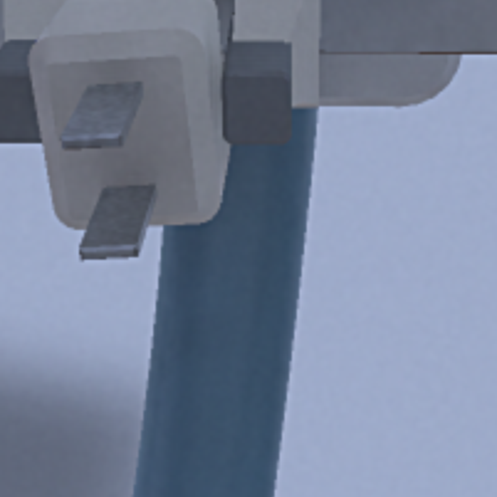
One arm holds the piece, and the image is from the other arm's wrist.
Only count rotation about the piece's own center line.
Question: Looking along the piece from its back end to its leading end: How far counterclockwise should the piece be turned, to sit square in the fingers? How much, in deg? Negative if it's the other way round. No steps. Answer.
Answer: +5
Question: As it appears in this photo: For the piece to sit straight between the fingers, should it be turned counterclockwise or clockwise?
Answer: Clockwise
